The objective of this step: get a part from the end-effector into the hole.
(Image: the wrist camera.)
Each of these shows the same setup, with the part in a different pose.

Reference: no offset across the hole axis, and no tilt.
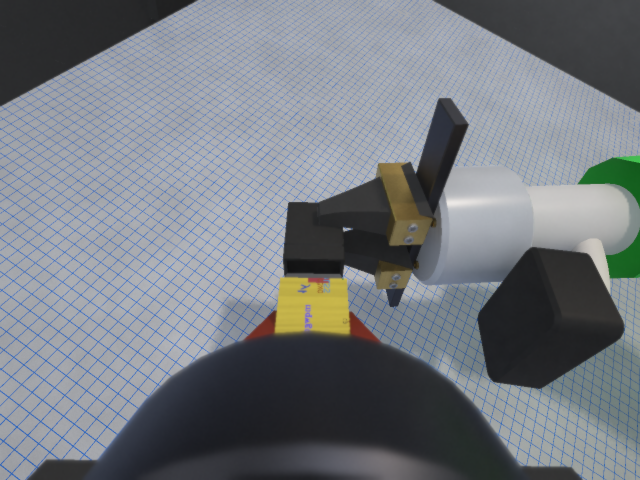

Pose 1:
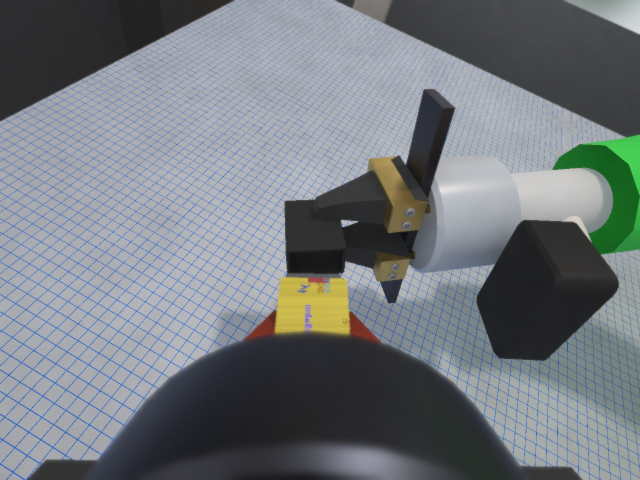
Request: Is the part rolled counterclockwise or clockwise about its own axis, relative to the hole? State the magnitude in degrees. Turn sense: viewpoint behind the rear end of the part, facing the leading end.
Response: 0°
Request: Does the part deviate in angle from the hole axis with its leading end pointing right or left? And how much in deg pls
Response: right, 6°
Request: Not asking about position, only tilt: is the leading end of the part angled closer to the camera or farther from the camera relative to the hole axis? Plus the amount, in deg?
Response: closer, 4°
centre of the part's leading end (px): (313, 282)

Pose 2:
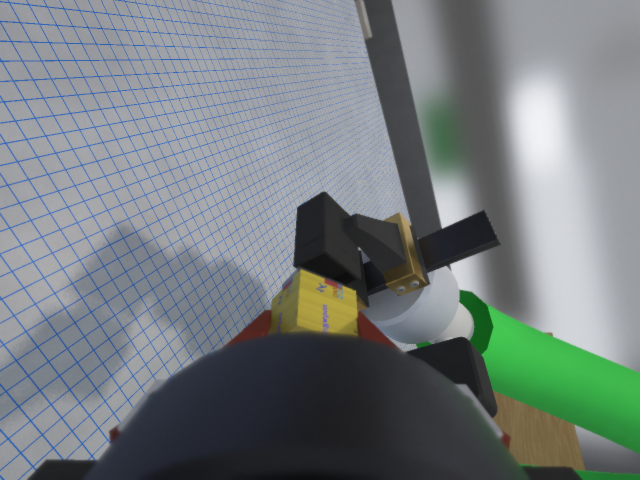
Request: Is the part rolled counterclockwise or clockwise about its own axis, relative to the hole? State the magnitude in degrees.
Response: counterclockwise, 19°
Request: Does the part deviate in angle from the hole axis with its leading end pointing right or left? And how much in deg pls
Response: right, 1°
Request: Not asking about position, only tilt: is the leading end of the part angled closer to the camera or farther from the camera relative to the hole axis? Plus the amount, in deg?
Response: farther, 2°
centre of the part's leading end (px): (313, 283)

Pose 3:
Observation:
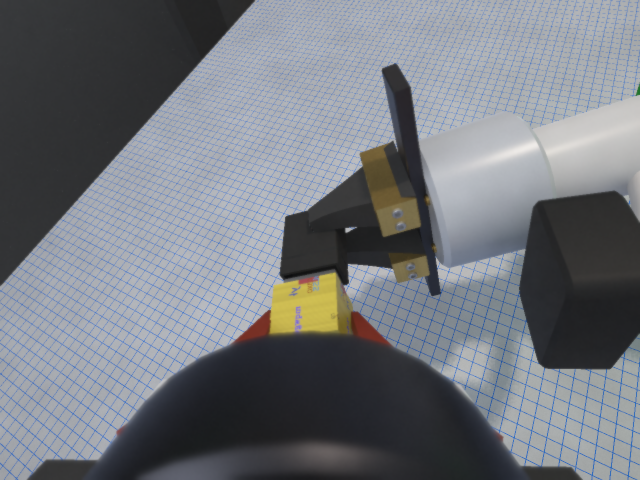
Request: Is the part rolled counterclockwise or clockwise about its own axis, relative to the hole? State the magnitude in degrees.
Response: 0°
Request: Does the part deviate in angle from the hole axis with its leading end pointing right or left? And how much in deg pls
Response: 0°
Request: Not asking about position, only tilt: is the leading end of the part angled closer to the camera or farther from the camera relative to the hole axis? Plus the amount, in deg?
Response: 0°
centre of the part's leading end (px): (314, 282)

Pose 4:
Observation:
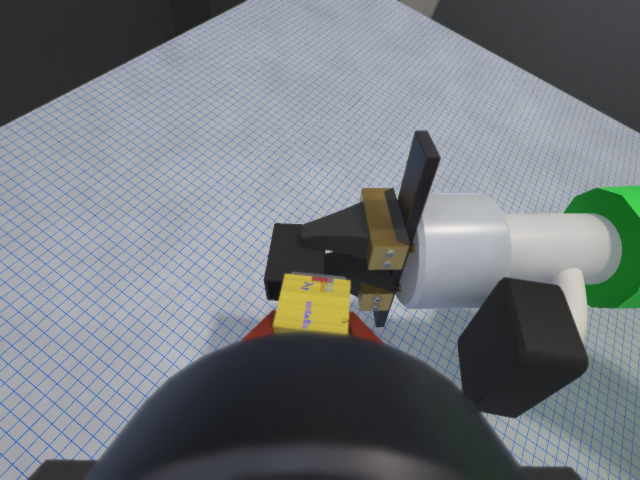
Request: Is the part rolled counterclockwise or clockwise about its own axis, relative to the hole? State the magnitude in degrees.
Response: 0°
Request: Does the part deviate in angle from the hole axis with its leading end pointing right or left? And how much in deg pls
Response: right, 4°
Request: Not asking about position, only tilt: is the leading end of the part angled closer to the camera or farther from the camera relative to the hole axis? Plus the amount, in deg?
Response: farther, 2°
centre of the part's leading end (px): (318, 283)

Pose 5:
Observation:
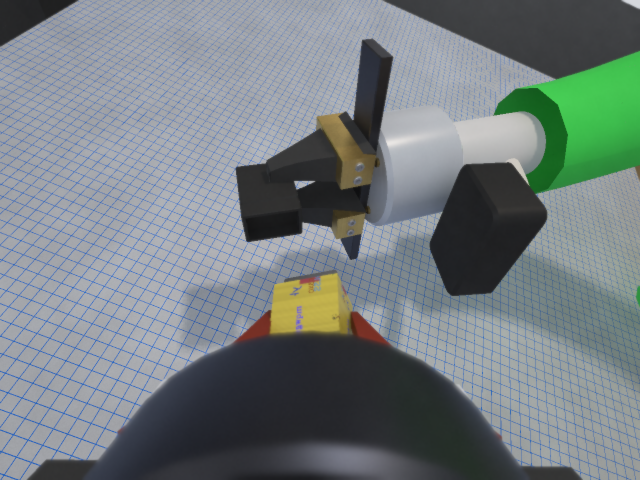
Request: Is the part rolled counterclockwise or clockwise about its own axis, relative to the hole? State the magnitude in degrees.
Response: counterclockwise, 19°
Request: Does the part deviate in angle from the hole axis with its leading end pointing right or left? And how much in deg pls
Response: right, 13°
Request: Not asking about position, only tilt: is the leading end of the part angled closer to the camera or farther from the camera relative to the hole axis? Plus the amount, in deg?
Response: farther, 2°
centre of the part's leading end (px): (315, 282)

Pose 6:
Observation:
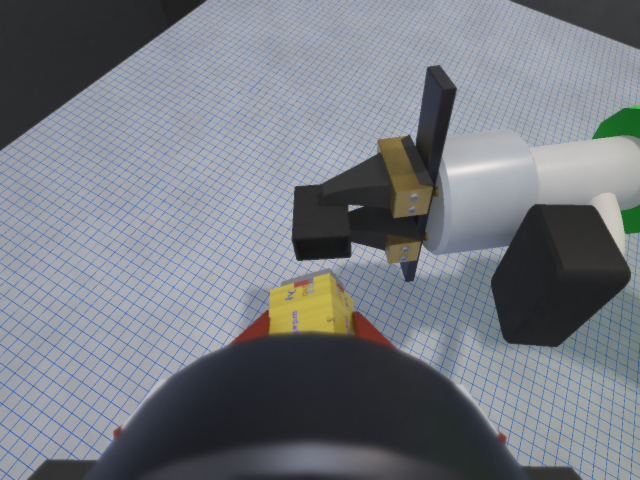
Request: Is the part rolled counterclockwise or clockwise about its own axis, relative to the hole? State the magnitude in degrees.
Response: counterclockwise, 20°
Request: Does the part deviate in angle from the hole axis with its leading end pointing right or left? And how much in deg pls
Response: left, 2°
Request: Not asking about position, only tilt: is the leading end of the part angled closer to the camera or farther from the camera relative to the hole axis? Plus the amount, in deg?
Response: closer, 3°
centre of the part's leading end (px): (312, 281)

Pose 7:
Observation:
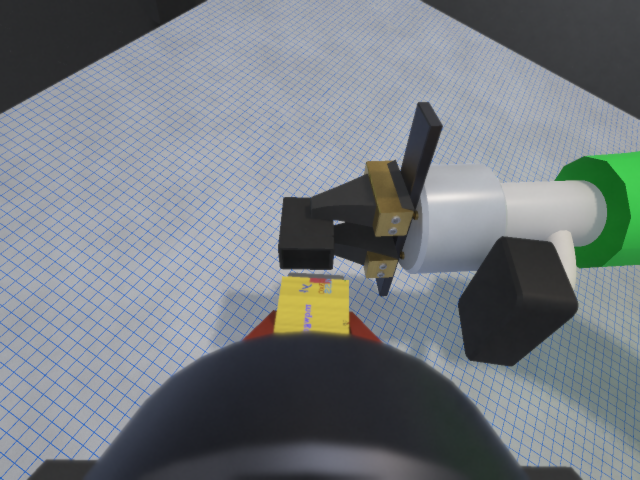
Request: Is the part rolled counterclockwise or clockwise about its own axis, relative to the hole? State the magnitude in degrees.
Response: 0°
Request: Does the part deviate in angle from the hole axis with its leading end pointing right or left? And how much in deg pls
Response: right, 3°
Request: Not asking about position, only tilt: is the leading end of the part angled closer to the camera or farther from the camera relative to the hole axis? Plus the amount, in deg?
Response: 0°
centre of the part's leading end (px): (316, 282)
